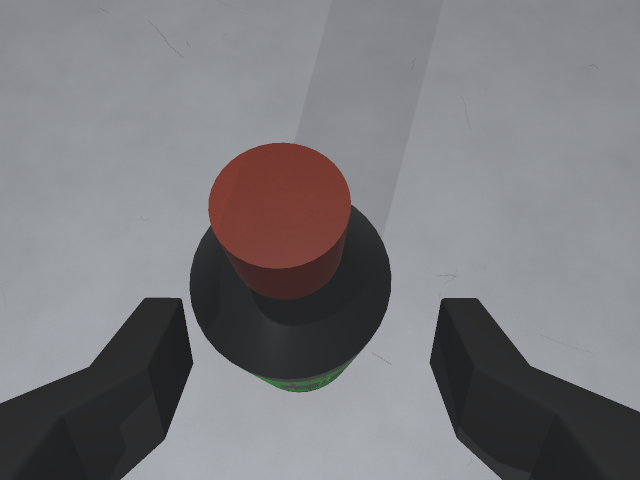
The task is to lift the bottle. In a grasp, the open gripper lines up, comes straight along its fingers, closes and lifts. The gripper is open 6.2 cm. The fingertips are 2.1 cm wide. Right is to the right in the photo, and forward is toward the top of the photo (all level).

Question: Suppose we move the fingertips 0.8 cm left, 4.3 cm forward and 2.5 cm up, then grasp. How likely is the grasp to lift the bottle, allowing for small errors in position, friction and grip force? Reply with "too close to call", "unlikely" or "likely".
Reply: likely
